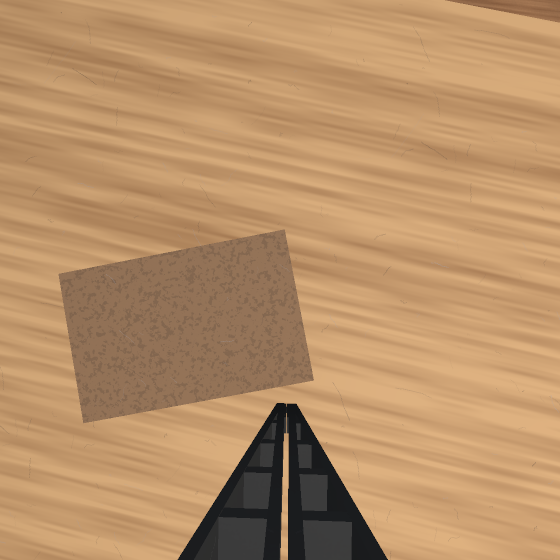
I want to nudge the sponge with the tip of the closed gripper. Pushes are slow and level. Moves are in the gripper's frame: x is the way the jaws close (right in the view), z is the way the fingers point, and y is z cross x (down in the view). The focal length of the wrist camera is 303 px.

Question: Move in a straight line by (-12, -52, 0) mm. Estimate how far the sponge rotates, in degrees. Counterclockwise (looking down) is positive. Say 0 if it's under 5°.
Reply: 29

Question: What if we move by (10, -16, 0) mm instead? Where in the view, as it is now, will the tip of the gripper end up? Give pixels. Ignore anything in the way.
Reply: (306, 377)
